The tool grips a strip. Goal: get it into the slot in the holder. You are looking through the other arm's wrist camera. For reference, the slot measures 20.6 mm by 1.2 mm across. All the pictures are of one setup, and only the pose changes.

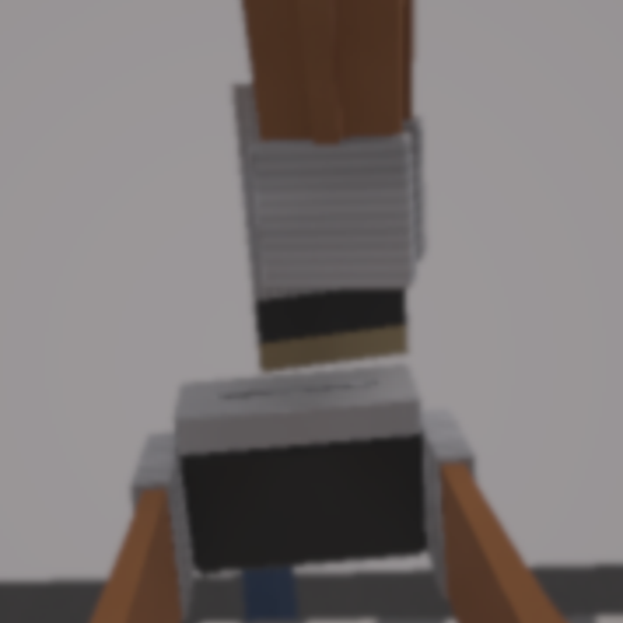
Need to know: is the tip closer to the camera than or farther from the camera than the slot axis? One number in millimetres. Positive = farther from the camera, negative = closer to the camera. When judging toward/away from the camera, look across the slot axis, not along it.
3.9
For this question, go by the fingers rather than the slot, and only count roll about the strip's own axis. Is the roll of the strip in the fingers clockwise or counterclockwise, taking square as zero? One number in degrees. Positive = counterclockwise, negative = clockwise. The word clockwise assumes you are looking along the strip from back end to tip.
22
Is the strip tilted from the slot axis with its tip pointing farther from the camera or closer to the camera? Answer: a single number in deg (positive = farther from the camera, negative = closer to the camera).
-2
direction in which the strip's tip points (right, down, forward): [0.09, 0.94, 0.34]

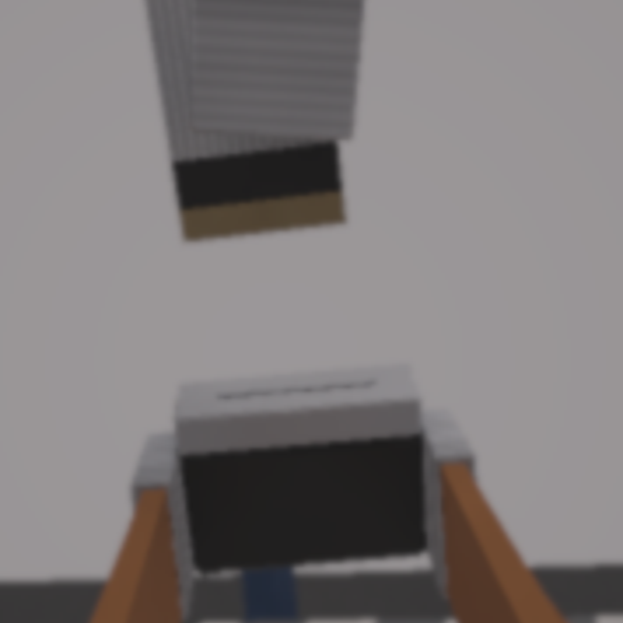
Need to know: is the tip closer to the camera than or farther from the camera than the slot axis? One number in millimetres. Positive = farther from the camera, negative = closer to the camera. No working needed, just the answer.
0.0
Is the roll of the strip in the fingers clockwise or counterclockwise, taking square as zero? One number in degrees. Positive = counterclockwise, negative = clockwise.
-1
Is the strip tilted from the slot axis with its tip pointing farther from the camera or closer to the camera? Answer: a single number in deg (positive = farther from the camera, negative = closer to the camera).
0
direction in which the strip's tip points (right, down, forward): [0.12, 0.92, 0.38]

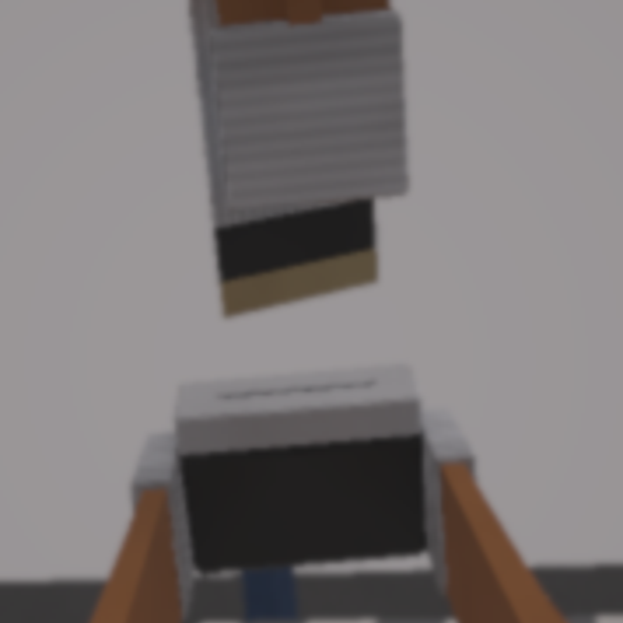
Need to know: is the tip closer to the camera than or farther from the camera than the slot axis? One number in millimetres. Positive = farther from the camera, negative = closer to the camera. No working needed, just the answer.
-12.2
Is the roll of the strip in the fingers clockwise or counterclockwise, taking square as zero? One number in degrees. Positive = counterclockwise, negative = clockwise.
27
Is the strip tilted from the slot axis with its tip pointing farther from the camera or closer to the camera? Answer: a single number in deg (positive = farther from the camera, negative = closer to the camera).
-3
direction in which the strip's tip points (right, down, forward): [0.09, 0.94, 0.33]

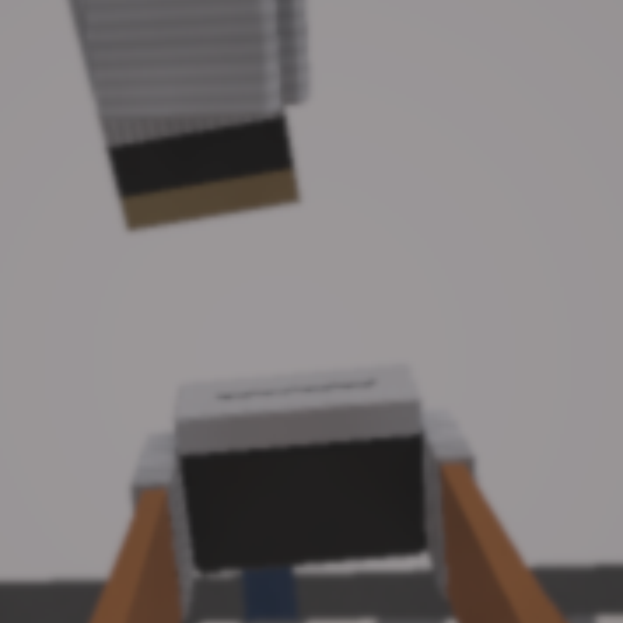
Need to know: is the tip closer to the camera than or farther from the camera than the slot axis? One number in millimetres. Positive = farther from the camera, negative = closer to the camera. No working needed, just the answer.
-7.6
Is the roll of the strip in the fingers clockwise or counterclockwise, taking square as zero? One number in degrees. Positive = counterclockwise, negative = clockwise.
18
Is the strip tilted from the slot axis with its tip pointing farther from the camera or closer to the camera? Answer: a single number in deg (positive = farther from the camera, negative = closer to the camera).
7
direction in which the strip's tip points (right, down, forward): [0.17, 0.86, 0.49]

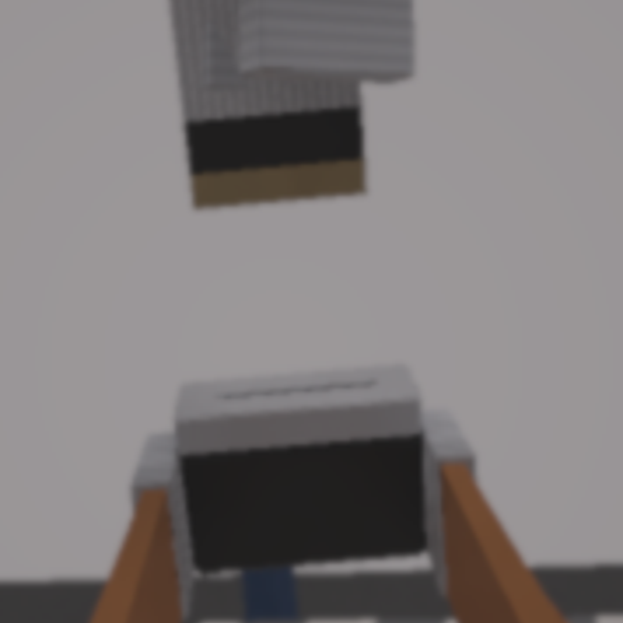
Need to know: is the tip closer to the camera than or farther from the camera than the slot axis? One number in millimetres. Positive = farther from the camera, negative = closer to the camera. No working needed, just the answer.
-5.8
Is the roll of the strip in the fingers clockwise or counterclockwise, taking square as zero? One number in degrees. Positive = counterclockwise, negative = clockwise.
-27
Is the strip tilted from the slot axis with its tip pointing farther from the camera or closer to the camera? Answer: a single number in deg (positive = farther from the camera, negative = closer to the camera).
0
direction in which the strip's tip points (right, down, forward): [0.09, 0.92, 0.37]

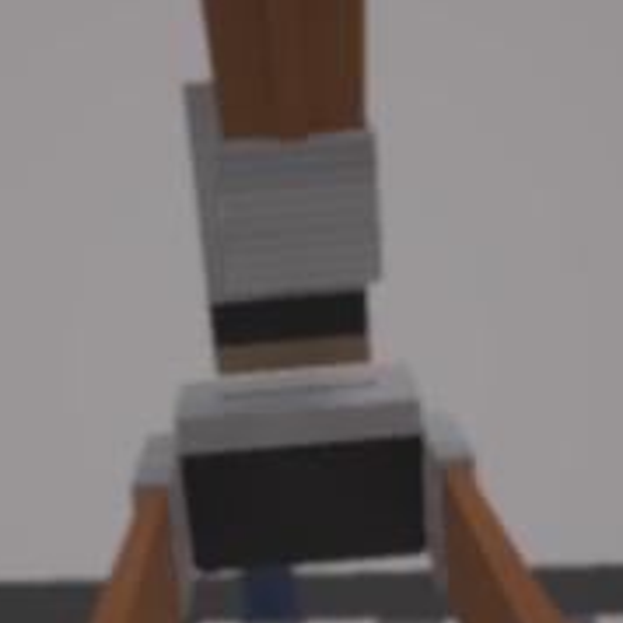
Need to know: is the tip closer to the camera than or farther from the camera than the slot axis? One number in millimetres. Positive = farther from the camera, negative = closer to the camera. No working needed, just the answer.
0.0
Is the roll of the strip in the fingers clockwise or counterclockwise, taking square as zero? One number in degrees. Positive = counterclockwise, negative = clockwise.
0
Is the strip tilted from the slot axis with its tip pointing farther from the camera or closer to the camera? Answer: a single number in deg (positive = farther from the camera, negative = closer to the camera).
0
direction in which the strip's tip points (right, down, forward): [0.09, 0.92, 0.37]

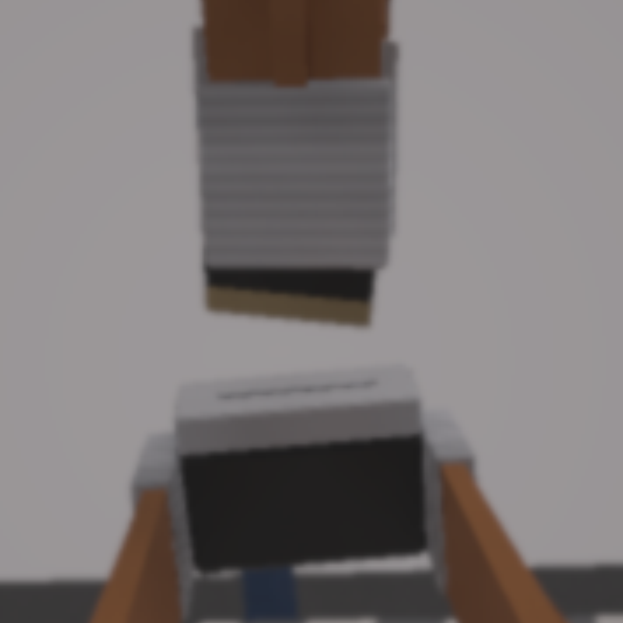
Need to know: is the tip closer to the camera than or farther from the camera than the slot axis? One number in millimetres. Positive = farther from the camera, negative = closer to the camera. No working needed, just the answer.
-5.5
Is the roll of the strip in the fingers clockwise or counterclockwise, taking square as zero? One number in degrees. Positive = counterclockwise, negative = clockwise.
2
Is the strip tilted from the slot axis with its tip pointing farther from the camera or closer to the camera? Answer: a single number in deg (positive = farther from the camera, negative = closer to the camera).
23
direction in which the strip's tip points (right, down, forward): [-0.01, 0.71, 0.71]

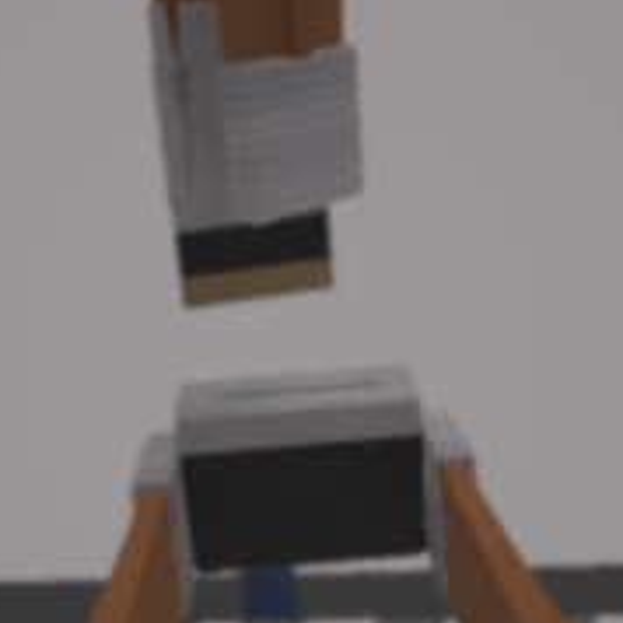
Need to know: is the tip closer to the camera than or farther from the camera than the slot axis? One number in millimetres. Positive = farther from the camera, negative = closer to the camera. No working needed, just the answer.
4.1
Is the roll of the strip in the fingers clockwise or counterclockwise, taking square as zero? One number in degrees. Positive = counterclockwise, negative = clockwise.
-29
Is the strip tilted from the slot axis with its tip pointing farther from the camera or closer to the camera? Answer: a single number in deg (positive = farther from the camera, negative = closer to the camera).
-3
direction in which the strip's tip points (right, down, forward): [0.09, 0.94, 0.32]
